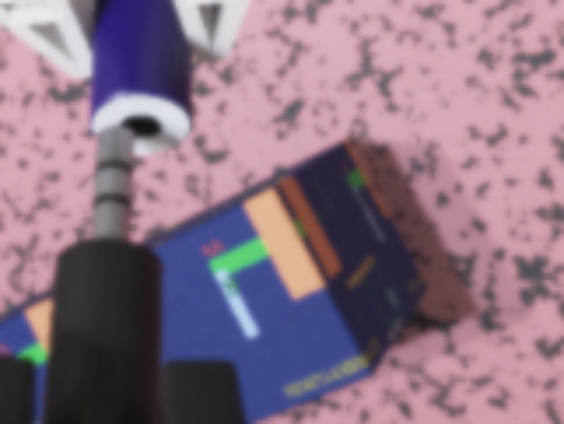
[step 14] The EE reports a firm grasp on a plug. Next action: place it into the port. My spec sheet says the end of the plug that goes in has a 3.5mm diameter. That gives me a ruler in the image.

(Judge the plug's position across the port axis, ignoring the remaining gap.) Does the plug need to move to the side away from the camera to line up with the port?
Yes

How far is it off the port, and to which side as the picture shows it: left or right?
2.3 mm to the left
